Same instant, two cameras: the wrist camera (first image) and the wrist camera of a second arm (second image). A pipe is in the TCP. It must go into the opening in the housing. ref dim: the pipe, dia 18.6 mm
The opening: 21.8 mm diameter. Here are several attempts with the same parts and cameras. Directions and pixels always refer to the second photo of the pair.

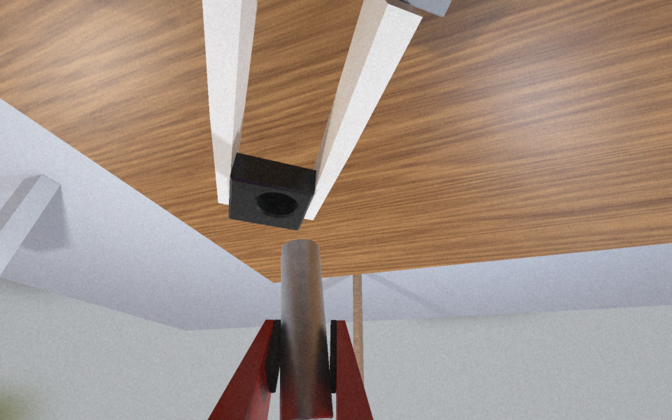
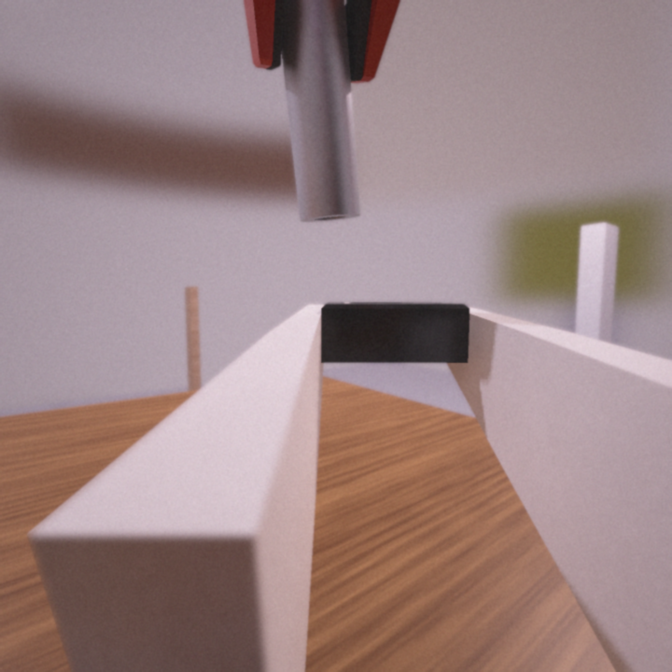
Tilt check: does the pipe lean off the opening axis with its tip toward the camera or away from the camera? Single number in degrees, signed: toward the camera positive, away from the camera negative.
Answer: -7.3
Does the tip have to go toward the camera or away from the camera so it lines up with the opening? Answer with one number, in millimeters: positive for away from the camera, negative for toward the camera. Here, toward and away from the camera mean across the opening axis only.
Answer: 5
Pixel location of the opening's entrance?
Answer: (375,302)

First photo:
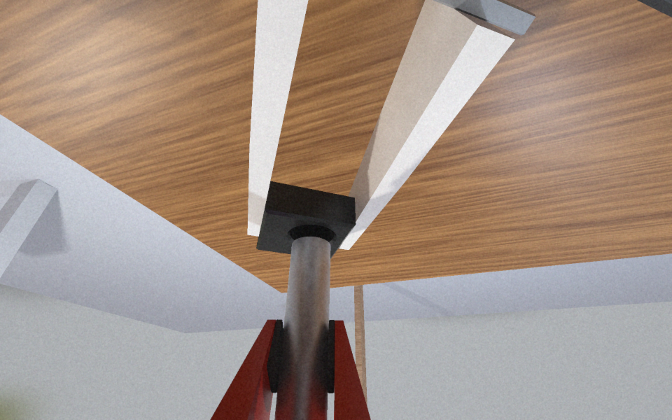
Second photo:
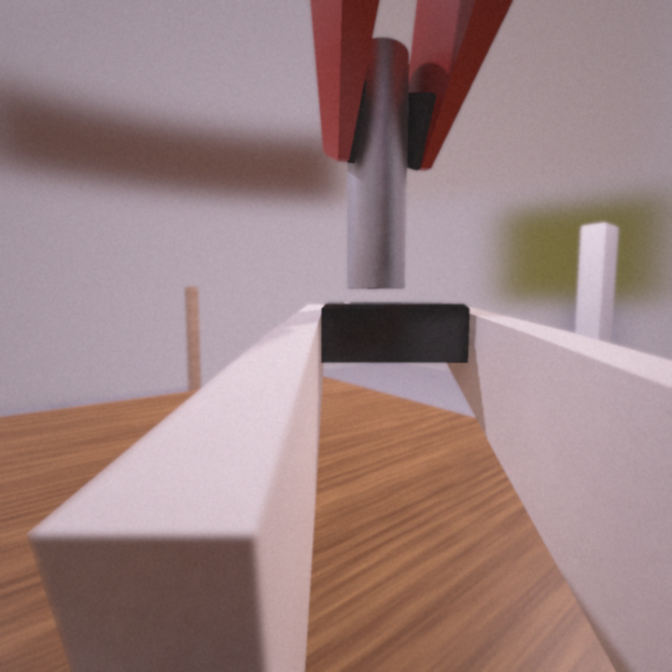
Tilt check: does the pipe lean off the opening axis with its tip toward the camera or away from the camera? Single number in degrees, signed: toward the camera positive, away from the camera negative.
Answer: 0.0
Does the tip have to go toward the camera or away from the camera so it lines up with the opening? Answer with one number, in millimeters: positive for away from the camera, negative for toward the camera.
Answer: 0
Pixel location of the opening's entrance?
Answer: (375,302)

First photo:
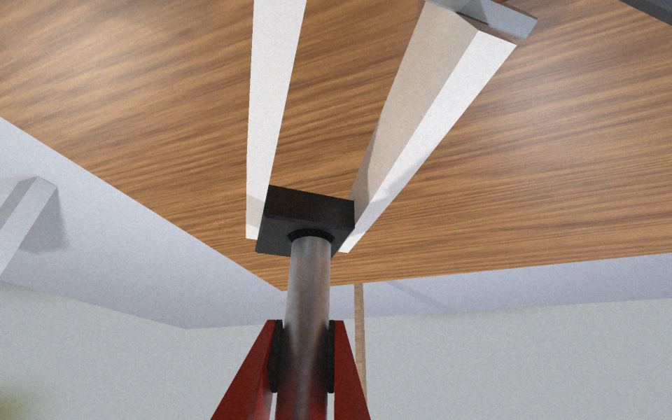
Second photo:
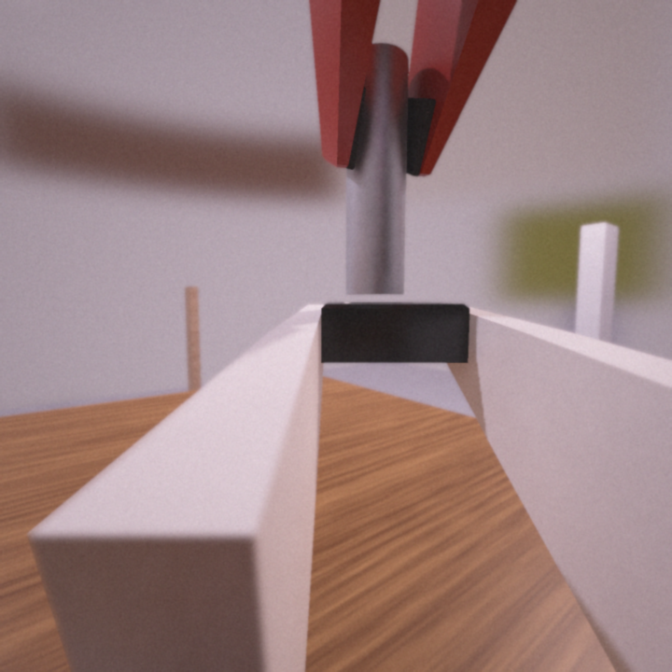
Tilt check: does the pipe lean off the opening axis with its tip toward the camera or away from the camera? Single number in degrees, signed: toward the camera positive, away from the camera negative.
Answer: 0.0
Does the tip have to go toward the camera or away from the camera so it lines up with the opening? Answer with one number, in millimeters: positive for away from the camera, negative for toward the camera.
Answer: 1
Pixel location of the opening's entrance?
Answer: (375,302)

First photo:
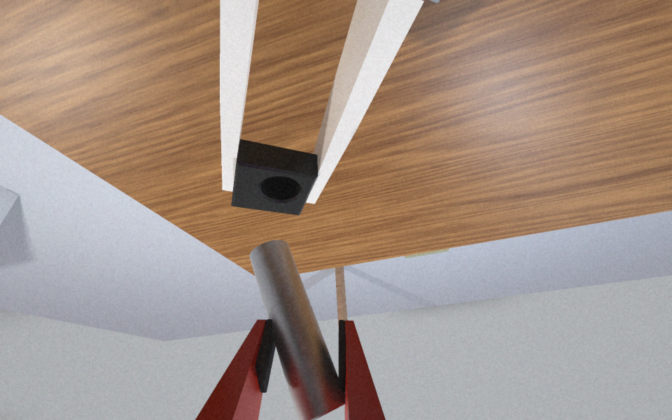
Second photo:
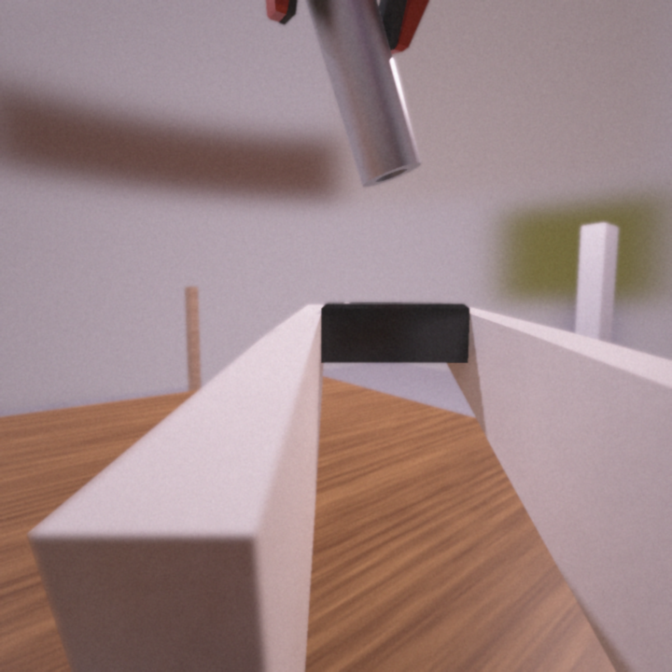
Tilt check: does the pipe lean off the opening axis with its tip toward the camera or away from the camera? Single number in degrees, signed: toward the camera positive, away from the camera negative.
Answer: -8.3
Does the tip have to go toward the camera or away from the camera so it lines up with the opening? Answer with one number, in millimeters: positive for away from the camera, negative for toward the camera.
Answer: 2
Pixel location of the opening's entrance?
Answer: (375,302)
